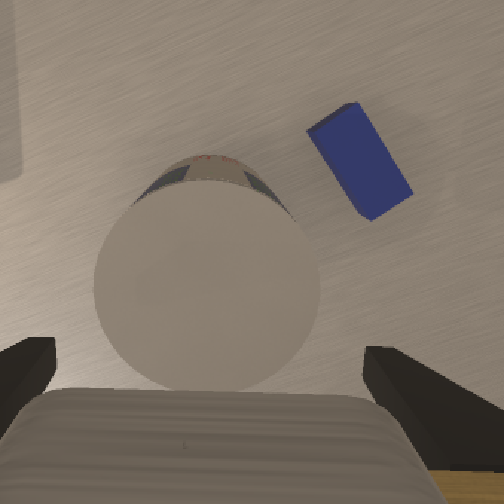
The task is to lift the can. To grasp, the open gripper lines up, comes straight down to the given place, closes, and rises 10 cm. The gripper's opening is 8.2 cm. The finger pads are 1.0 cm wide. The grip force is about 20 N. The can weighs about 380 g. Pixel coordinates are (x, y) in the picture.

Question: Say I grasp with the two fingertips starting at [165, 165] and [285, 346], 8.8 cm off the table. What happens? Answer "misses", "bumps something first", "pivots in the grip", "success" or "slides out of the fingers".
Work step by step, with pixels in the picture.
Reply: Way in: clear.
The fingers overlap it by 2.2 cm from their tips.
Width at the pads: 7.2 cm
Once gripped, the pads press on it about 10° from head-on.
Weight: about 380 g
Center of mass: [207, 249], 0.9 cm horizontally from the middle of where it's gripped
The pads can hold that.
Answer: success
